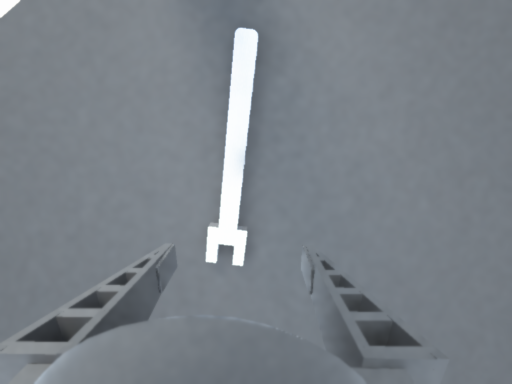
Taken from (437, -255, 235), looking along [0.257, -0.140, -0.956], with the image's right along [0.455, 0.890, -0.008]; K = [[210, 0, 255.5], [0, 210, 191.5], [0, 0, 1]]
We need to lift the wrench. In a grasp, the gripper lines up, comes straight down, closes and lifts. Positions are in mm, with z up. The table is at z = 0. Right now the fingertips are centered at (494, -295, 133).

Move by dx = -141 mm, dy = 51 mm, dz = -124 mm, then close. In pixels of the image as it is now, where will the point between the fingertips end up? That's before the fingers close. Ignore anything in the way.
(226, 36)

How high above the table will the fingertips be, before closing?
8 mm

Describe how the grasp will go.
It swings in the fingers, since they grip too far from its center of mass.
